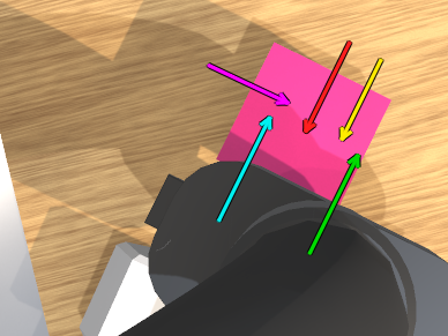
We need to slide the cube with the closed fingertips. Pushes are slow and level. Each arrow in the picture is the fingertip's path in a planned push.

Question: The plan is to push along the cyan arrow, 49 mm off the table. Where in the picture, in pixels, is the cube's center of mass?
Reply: (303, 131)

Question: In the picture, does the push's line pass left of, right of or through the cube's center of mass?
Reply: Left of it

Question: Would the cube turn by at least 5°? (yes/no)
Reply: yes
